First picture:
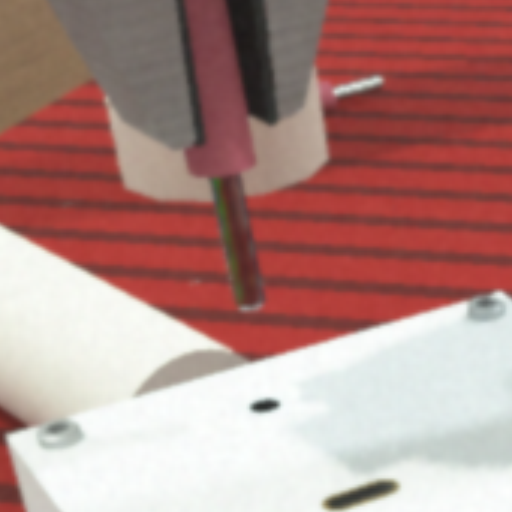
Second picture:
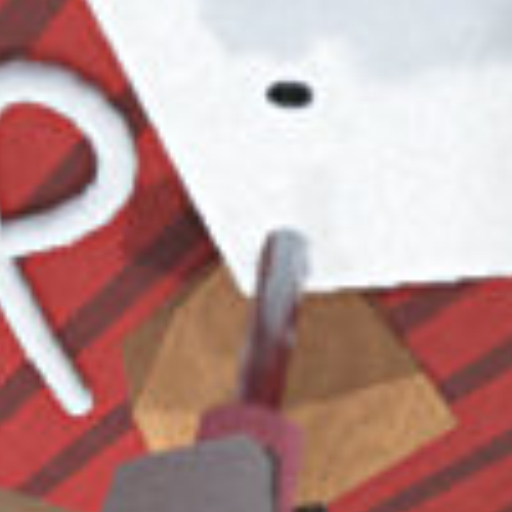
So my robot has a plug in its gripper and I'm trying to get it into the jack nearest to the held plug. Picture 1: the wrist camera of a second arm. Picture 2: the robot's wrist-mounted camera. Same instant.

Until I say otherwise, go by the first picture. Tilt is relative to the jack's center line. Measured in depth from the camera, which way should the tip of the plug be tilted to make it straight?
Away from the camera
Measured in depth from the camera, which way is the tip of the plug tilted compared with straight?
Toward the camera
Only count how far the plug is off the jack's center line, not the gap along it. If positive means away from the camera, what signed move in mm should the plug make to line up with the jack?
+1 mm
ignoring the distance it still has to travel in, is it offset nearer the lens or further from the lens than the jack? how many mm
nearer the lens, 1 mm
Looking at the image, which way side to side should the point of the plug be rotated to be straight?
Left
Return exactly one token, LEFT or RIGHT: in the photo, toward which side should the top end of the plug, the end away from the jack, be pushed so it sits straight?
RIGHT
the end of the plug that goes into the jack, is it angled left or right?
right
